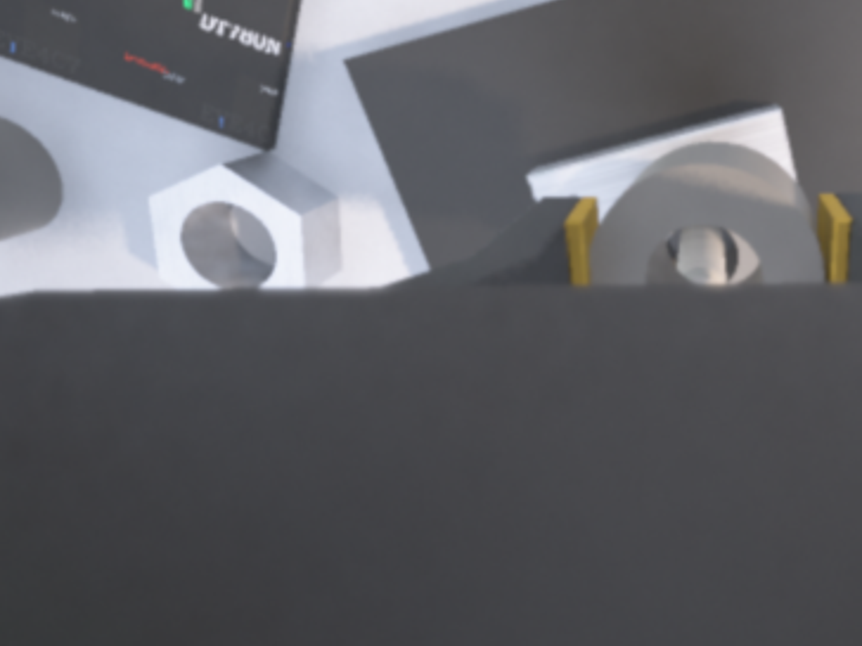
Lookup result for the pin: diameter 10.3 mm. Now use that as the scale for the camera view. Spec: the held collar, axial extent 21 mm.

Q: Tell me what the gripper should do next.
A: Tilt the held collar's back end 5° to the right, pivoting on its leading end. Move the held collar 2.7 mm to the left and 14.5 mm away from the viewer. Then guide it straight on.
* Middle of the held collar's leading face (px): (715, 240)
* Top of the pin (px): (700, 294)
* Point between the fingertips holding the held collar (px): (708, 257)
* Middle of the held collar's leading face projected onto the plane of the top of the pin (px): (714, 223)
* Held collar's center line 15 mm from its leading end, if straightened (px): (716, 269)
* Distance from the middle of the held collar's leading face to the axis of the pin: 14.7 mm
